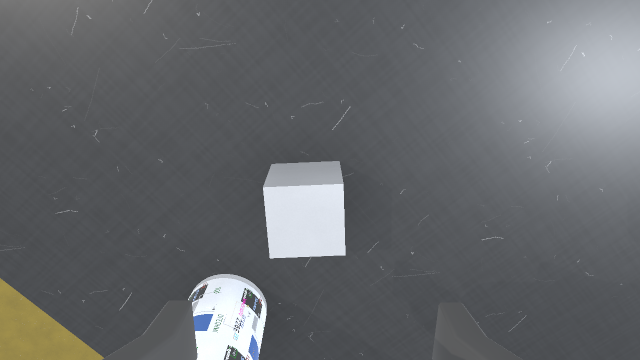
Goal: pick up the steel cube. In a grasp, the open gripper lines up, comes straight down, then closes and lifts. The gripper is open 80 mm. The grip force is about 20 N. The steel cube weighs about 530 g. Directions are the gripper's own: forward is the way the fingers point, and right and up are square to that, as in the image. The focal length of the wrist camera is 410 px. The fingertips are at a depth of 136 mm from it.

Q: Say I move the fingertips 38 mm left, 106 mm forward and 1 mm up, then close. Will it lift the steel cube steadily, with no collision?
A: No
